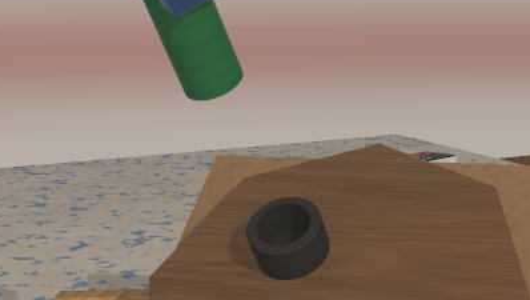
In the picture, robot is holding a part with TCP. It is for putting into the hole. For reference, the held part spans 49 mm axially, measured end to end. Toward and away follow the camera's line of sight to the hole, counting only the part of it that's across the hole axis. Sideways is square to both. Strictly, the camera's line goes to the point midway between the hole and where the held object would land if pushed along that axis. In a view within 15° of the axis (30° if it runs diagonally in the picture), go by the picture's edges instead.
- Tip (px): [213, 81]
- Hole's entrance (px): [283, 224]
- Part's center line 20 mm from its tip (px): [189, 24]
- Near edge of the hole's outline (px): [290, 243]
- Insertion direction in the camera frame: [0.12, 0.72, 0.69]
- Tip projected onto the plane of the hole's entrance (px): [274, 240]
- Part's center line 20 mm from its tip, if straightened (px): [193, 28]

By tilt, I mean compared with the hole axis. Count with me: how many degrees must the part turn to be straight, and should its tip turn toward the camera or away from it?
8 degrees, away from the camera.

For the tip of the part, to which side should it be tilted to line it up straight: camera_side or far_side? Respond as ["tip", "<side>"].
["tip", "far_side"]

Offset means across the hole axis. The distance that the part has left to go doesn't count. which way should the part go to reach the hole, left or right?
right

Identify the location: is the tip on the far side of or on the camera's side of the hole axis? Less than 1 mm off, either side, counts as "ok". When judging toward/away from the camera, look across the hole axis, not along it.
Camera's side

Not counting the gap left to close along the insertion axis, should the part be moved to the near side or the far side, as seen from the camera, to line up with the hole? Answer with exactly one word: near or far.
far
